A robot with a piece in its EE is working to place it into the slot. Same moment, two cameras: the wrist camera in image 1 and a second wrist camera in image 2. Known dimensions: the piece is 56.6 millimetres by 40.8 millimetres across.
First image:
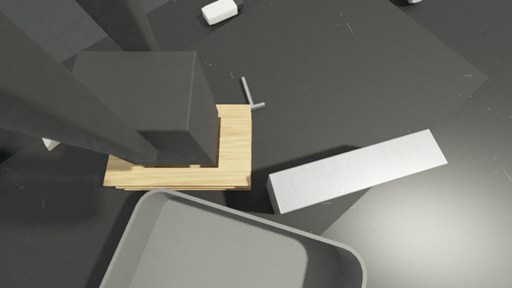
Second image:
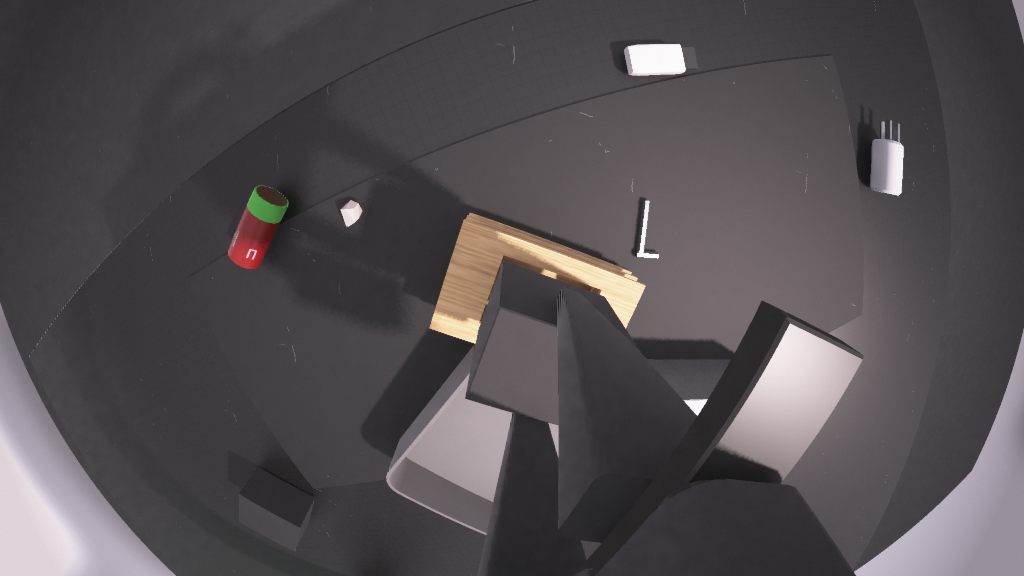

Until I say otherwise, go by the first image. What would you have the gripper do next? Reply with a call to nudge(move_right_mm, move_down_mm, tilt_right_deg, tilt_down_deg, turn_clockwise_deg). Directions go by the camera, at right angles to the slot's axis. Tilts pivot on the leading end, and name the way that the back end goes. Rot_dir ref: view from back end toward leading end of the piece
nudge(0.1, -0.2, 0, 0, 0)
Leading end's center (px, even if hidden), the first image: (178, 137)
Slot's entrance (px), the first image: (182, 141)
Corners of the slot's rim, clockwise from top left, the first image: (149, 117), (221, 117), (218, 168), (141, 168)
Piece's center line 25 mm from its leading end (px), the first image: (165, 124)
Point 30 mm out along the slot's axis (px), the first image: (167, 126)
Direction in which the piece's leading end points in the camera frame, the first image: [0.00, 0.30, 0.95]
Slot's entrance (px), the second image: (540, 306)
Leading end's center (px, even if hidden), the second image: (541, 313)
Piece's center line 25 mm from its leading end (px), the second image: (544, 332)
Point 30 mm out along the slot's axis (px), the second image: (544, 329)
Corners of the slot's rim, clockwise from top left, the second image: (503, 255), (601, 289), (572, 353), (479, 323)
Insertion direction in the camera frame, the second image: [0.00, -0.31, 0.95]
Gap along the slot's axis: 9 mm
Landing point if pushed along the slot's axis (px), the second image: (539, 307)
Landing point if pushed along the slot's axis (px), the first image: (182, 141)

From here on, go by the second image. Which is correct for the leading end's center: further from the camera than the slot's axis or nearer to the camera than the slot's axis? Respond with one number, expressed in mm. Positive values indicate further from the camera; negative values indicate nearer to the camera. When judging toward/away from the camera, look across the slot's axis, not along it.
0

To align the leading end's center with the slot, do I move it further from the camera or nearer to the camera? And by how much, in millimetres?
0 mm
